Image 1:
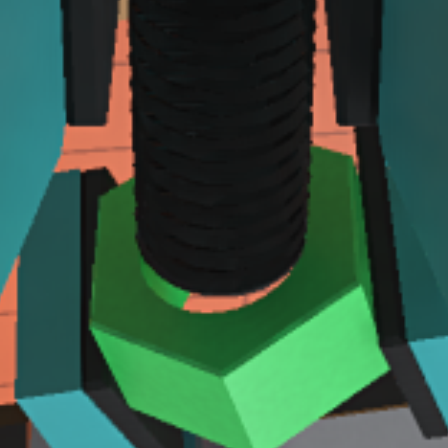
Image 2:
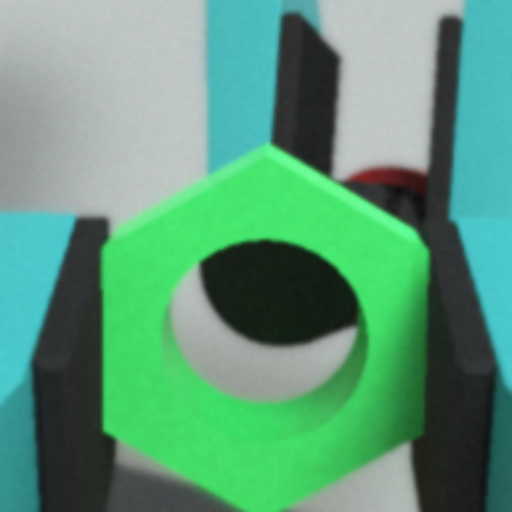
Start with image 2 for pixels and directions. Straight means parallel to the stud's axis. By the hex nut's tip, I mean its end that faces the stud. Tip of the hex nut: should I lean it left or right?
Right.

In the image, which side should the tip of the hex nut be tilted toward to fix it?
Right

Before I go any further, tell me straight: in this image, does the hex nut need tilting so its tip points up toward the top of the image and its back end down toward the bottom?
No

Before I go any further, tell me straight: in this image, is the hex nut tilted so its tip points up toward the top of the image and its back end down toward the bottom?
Yes

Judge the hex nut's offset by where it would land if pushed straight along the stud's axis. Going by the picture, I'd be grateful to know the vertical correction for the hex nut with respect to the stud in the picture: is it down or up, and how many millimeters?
Up, 3.0 mm
